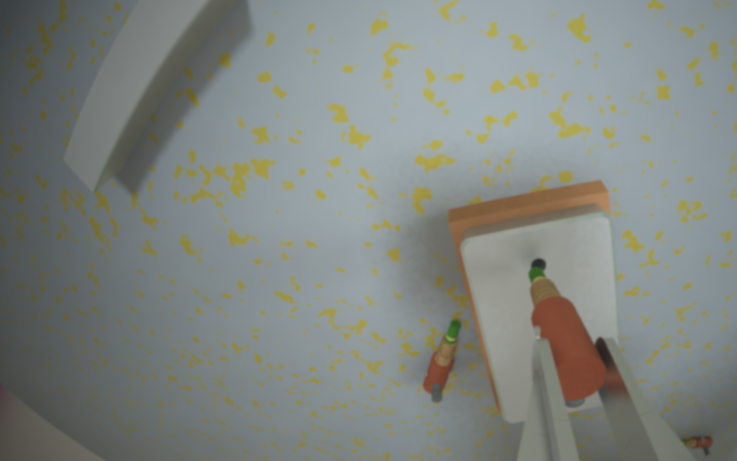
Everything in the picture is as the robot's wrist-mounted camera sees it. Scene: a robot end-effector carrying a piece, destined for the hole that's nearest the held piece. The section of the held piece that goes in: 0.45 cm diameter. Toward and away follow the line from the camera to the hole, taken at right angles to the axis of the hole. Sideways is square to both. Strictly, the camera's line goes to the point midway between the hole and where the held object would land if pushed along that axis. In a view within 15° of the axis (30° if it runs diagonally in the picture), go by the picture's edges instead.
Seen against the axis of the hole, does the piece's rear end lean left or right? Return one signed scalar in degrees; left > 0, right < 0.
-2
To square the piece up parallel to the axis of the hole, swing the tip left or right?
Right
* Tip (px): (535, 273)
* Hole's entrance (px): (538, 265)
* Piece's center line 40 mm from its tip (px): (568, 351)
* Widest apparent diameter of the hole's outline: 15 px
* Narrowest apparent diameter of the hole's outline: 14 px
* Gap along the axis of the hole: 6.5 mm
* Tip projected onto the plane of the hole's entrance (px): (533, 265)
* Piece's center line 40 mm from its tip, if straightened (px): (560, 354)
